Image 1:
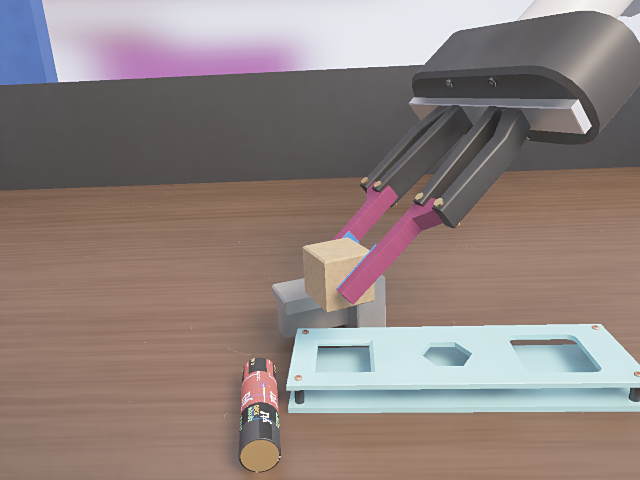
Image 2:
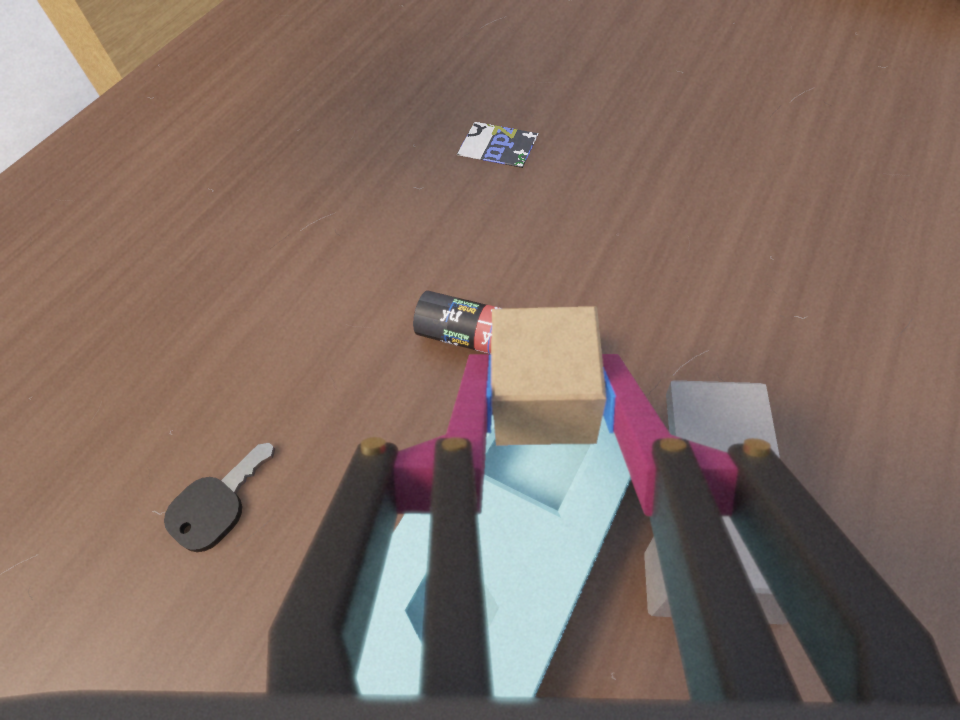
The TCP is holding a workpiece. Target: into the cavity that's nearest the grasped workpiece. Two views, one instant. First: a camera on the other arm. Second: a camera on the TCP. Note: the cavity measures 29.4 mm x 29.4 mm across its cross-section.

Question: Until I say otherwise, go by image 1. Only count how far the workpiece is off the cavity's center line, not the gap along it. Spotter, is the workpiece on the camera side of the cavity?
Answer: No
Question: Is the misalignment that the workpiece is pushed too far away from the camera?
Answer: Yes
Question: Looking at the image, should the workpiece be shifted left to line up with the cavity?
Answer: No
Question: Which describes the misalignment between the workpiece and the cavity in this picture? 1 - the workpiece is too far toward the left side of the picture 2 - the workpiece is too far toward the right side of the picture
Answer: 1
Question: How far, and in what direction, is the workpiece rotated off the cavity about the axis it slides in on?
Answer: 28 degrees counterclockwise
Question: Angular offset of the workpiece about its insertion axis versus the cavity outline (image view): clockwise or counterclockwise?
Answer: counterclockwise
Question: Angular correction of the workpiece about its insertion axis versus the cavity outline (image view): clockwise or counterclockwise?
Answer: clockwise
